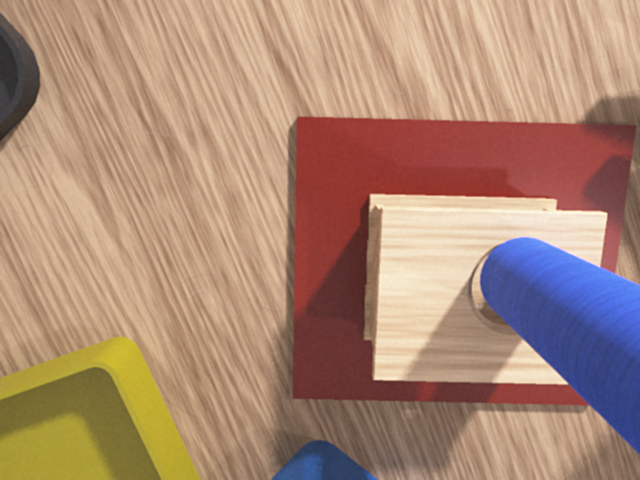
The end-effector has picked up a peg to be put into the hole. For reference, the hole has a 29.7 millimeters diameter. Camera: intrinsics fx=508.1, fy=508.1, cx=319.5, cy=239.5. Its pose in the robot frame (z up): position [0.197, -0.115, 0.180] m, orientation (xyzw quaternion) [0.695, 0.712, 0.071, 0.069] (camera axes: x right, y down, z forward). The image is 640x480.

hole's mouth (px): (517, 288)
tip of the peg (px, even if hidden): (520, 277)
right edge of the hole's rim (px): (560, 288)
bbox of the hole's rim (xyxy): [473, 245, 561, 329]
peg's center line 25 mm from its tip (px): (553, 300)
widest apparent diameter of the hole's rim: 89 px
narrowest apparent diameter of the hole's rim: 81 px
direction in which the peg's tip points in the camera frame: [0.00, -0.20, 0.98]
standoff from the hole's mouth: 2 mm
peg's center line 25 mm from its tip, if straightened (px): (553, 300)
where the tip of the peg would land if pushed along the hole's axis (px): (518, 275)
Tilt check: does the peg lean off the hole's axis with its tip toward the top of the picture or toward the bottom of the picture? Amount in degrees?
0 degrees
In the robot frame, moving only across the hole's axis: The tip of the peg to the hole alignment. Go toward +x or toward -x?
+x
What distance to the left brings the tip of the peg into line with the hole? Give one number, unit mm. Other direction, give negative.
0
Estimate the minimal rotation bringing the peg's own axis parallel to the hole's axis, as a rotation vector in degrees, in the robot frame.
[0, 0, 0]
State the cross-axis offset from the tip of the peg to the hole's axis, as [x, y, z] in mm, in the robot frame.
[4.3, 0.1, 0.0]
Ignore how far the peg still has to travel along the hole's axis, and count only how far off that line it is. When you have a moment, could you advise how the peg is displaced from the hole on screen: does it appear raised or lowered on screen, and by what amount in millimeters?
Raised, 4 mm
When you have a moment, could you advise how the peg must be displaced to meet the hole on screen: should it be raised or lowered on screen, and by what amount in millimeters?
Lowered, 4 mm
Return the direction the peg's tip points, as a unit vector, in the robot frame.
[0.00, 0.00, -1.00]
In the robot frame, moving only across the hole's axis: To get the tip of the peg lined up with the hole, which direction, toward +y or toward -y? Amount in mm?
0 mm
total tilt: 0 degrees
